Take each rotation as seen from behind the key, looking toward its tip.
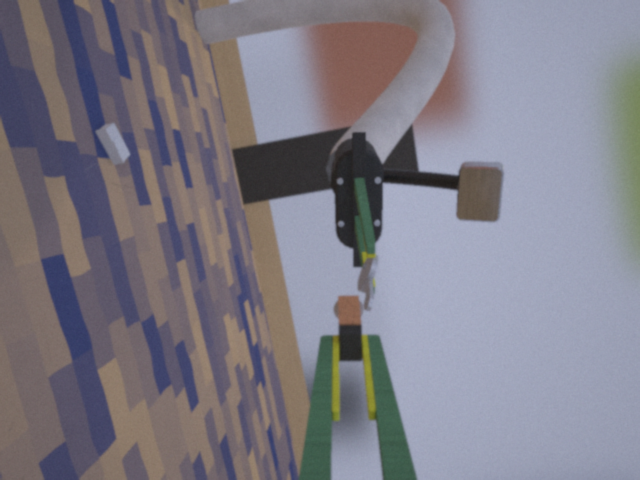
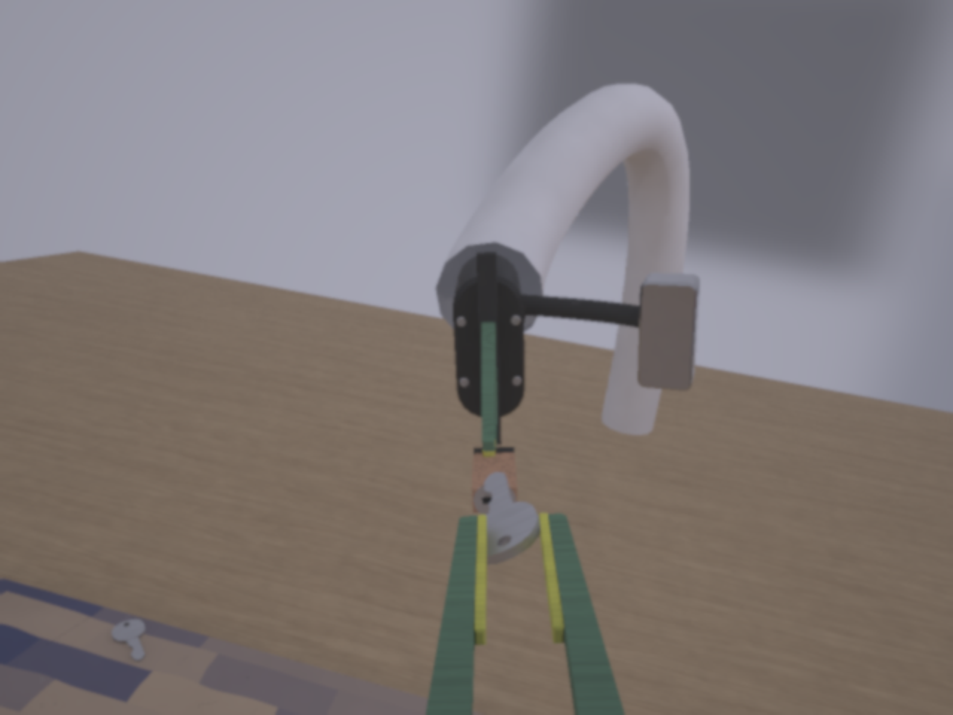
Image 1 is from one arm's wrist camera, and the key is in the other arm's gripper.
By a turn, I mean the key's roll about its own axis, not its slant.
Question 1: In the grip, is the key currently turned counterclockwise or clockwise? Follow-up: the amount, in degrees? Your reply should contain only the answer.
23° counterclockwise
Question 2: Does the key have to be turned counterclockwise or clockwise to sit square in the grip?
Clockwise
